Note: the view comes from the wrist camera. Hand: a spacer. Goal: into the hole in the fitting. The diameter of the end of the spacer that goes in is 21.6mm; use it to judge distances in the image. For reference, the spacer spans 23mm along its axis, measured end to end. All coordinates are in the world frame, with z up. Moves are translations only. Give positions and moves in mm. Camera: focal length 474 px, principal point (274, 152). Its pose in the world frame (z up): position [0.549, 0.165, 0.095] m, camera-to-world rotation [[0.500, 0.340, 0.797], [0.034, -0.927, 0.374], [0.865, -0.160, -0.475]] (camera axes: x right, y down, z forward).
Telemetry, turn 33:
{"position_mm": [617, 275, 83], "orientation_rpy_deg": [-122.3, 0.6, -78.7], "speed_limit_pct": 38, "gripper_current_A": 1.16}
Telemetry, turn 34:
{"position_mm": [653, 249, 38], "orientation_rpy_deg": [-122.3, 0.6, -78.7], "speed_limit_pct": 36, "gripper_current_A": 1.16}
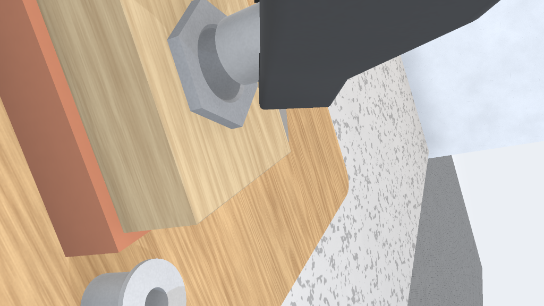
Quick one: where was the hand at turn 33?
[617, 275, 83]
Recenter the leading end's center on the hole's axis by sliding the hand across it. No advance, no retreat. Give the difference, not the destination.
[1, -2, 0]
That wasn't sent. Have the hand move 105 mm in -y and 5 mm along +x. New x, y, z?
[658, 144, 38]
